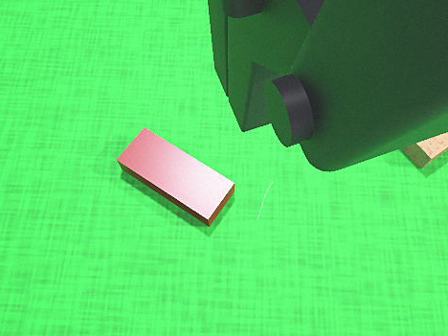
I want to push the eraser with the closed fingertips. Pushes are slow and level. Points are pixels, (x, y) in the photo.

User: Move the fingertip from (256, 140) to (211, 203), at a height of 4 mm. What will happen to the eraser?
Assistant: It slides, and turns clockwise by about 35° (seen from above).
